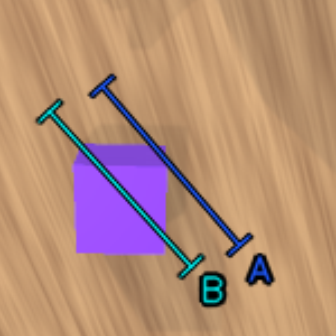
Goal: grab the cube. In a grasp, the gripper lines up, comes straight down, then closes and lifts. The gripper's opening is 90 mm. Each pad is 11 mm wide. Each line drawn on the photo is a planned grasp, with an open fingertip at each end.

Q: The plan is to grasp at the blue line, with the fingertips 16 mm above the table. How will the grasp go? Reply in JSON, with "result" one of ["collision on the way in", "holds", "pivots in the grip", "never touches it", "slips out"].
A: {"result": "slips out"}
